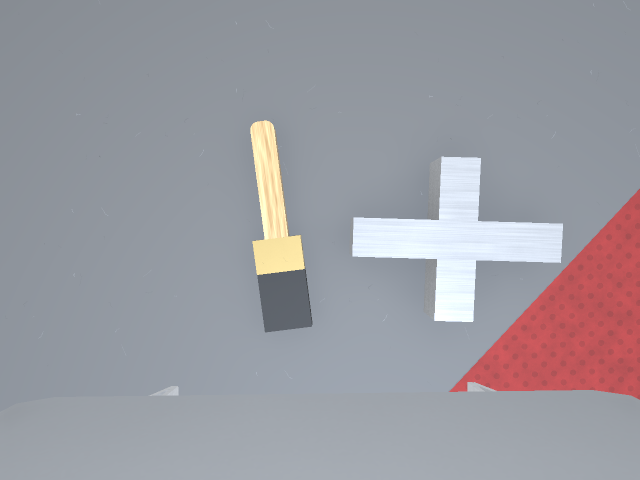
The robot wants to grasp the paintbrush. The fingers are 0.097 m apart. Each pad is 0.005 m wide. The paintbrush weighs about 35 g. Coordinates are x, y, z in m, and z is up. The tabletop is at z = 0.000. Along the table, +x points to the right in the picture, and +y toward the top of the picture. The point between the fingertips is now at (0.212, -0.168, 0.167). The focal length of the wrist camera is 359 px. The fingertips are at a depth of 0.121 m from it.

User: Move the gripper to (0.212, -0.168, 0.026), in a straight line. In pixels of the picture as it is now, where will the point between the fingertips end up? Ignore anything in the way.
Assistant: (321, 301)

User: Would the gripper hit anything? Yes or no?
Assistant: No
